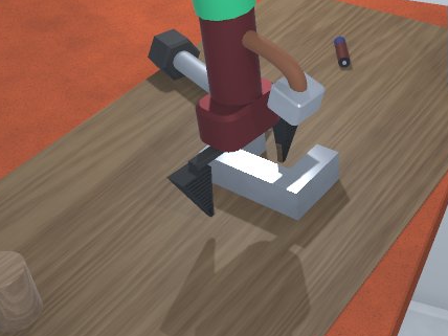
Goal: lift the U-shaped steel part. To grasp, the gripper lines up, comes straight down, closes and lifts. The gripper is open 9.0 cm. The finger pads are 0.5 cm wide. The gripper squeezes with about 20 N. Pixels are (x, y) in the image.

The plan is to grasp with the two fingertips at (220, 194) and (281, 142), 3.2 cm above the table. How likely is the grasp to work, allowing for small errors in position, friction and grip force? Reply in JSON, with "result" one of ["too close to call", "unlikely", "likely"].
{"result": "too close to call"}
